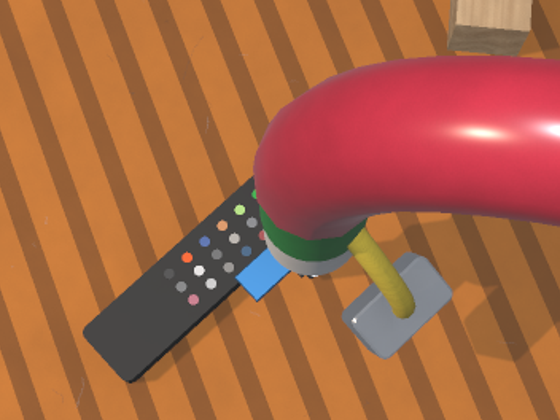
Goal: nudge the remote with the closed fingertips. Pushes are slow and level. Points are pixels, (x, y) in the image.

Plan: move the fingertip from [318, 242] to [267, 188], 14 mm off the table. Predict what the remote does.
It slides, and turns counterclockwise by about 20° (seen from above).
